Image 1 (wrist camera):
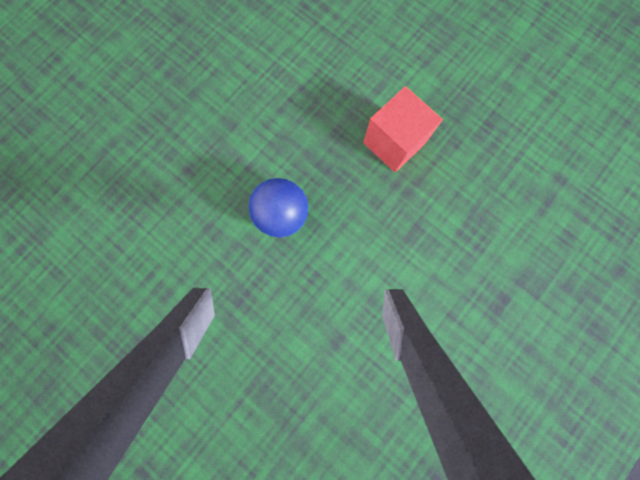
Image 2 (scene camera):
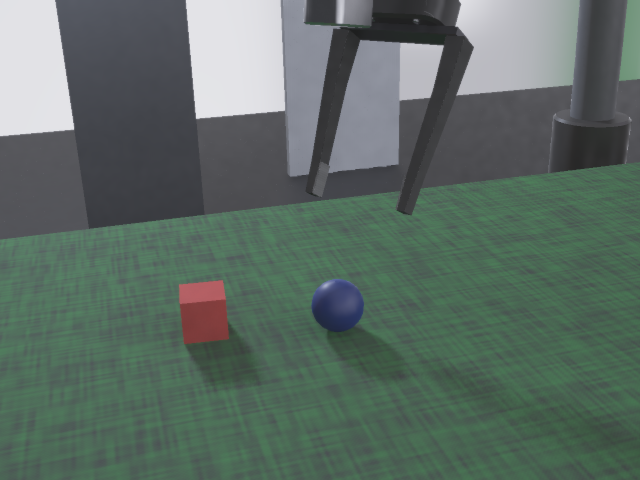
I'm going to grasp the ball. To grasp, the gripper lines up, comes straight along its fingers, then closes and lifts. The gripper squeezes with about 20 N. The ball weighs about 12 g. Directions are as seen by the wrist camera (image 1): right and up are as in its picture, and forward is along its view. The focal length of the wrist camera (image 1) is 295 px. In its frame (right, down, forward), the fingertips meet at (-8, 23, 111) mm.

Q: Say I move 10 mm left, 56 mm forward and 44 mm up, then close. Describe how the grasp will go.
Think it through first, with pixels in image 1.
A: Open fingertips: (230, 203) and (343, 204)
Their height above the table: 18 mm
Way in: clear.
The fingers overlap it by 16 mm from their tips.
Width at the pads: 32 mm
Once gripped, the pads press on it about 5° from head-on.
Weight: about 12 g
Center of mass: (278, 208)
The pads can hold that.
Answer: It's held firmly, and lifts cleanly.

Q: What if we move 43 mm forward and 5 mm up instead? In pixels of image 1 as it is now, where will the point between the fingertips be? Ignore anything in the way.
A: (304, 275)

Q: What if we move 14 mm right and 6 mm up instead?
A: (334, 287)
